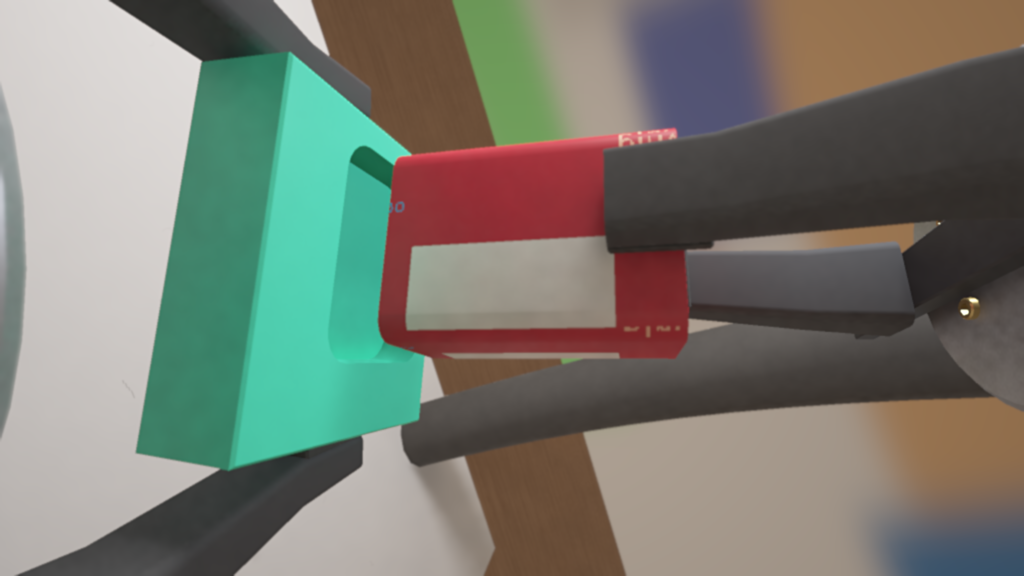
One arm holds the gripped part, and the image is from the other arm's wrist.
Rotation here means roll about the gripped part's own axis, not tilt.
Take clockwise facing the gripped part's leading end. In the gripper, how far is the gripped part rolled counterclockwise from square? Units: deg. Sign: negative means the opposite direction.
-3.6
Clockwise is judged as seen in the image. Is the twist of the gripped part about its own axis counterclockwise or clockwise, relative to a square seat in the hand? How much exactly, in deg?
counterclockwise, 3.6°
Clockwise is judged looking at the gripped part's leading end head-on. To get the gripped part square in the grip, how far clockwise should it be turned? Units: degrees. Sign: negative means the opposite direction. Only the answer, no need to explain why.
-3.6
